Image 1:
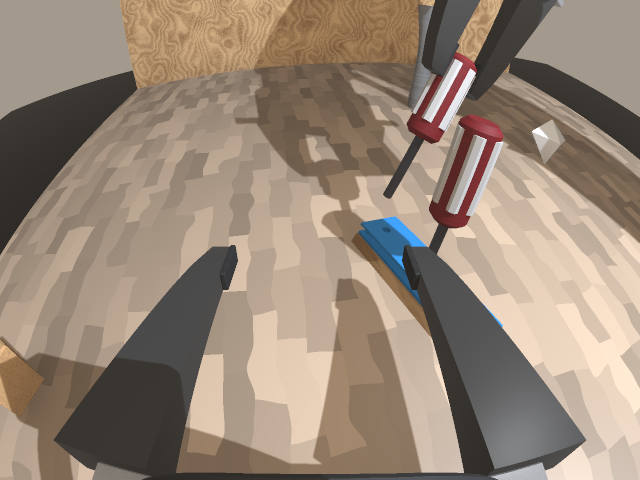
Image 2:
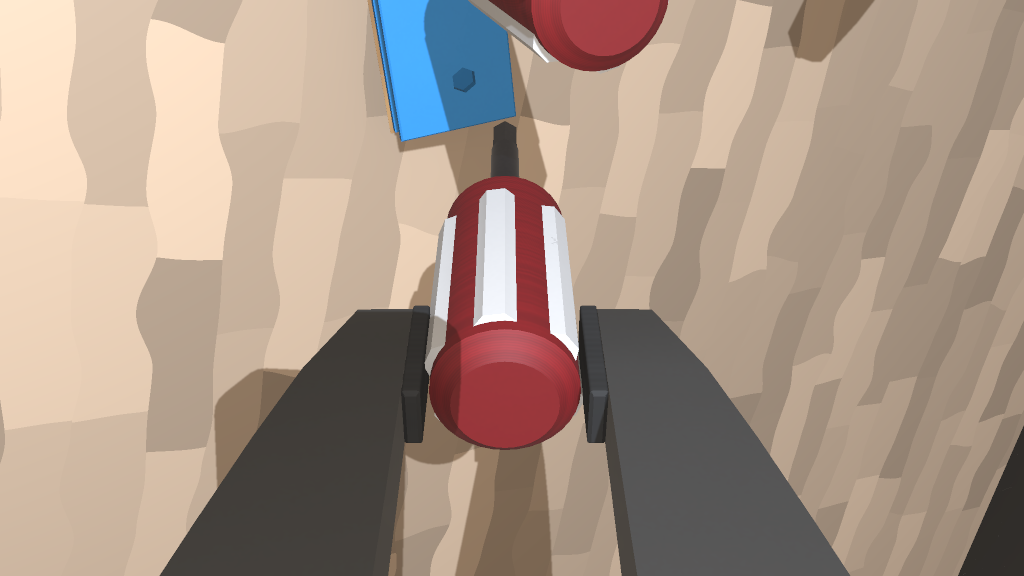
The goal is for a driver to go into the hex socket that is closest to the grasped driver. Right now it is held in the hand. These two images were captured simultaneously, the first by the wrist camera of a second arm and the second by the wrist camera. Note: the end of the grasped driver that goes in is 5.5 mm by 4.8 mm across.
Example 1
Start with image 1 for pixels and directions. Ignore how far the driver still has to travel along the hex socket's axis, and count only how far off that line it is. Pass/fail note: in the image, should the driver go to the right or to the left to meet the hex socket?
To the right

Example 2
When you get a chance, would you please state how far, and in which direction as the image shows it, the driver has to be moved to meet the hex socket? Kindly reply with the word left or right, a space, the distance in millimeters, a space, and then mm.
right 5.8 mm

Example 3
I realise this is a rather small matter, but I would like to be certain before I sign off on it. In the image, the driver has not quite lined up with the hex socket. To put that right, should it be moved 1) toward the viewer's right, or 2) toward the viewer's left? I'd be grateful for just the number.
1

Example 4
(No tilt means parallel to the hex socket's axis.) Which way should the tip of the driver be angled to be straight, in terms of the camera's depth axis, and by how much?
Away from the camera, 14°

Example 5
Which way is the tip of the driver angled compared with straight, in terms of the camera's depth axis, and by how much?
Toward the camera, 14°

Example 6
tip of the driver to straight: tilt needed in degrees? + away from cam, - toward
+14°

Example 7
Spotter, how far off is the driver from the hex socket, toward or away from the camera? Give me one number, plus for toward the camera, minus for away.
-2.5 mm

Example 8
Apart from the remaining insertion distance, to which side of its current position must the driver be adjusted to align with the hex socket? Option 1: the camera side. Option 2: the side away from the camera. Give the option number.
1

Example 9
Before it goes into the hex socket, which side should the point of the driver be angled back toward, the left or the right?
It should be angled back toward the right.

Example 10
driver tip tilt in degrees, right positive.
-13
